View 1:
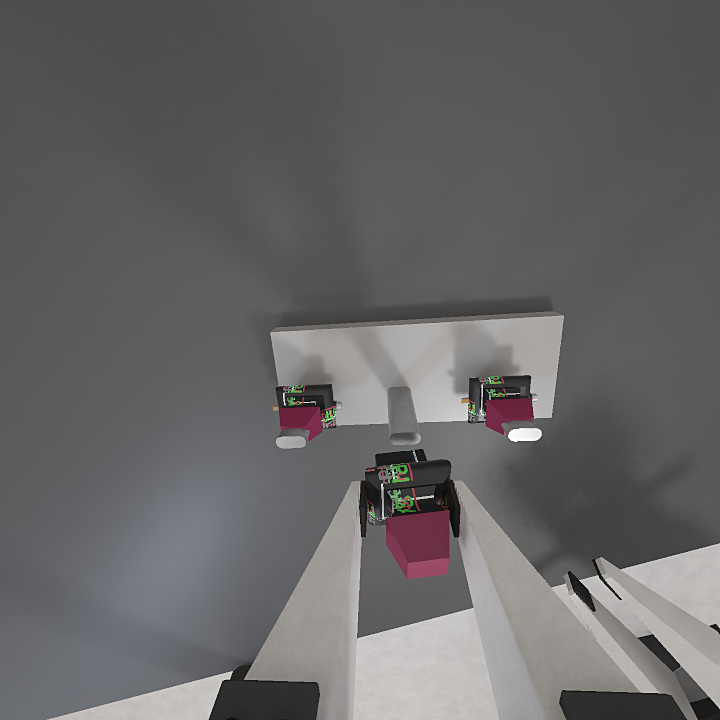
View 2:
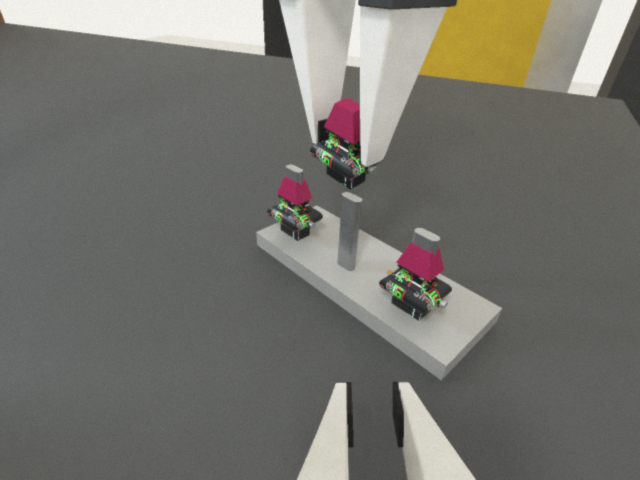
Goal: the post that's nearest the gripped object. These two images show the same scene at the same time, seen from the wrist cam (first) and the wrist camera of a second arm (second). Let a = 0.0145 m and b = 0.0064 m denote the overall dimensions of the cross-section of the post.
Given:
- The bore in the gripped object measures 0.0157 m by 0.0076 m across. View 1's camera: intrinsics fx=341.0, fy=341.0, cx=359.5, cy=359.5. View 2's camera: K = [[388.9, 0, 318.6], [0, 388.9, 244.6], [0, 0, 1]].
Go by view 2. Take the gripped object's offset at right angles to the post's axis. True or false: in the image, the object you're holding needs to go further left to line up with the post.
False
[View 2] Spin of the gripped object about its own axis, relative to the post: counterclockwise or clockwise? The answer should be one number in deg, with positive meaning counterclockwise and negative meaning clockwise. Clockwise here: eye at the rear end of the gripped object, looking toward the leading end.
-1
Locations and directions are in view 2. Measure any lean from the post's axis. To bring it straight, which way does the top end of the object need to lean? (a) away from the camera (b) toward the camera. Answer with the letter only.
a
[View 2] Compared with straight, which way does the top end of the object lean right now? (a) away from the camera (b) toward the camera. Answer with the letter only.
b
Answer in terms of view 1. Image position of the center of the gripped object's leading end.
(399, 461)
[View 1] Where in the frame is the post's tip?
(404, 438)
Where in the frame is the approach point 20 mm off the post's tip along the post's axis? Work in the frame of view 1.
(408, 465)
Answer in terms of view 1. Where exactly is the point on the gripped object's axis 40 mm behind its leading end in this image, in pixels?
(423, 551)
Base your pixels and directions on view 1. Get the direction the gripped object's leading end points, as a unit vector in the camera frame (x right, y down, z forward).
[-0.10, -0.47, 0.87]
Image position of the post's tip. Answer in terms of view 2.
(352, 197)
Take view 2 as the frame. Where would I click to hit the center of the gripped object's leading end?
(345, 177)
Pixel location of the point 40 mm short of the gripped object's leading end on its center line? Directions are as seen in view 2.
(349, 115)
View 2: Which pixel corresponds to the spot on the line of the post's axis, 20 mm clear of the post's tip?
(354, 166)
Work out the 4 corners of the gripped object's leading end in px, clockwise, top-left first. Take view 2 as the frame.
(325, 173), (341, 165), (365, 181), (350, 190)
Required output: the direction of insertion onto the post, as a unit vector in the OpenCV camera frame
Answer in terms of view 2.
[-0.03, 0.82, 0.58]
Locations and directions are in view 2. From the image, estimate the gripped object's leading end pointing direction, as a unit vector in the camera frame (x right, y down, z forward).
[0.00, 0.67, 0.75]
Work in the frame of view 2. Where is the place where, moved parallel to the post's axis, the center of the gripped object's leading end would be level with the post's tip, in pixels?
(344, 196)
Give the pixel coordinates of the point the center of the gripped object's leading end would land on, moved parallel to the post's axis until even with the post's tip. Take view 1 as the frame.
(397, 445)
